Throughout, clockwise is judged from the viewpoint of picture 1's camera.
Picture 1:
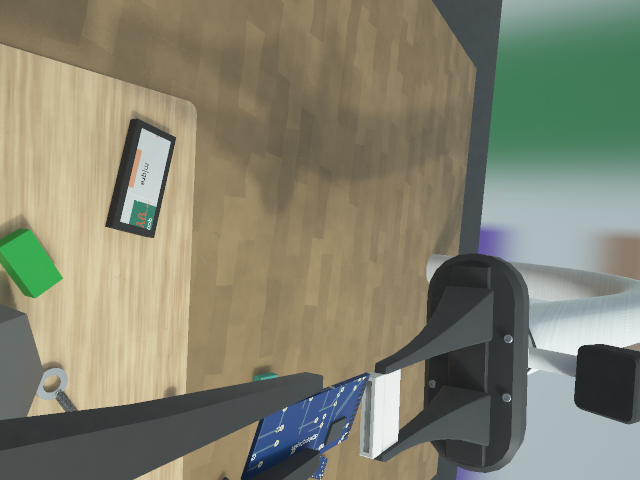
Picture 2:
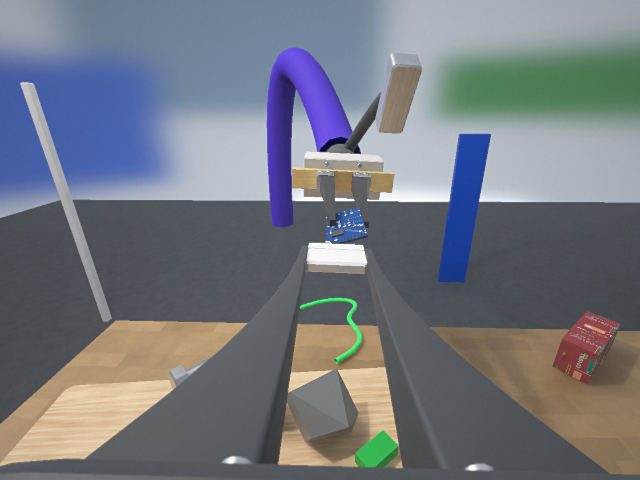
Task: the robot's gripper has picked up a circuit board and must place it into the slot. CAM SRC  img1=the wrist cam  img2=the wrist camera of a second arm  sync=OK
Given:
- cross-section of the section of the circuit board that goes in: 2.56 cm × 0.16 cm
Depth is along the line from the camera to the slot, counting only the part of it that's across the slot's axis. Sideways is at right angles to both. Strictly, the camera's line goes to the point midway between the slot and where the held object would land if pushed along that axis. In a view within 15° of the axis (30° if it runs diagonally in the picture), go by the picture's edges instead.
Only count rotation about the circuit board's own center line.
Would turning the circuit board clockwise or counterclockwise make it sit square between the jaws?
counterclockwise

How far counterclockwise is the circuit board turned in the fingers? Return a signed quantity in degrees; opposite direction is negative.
-18
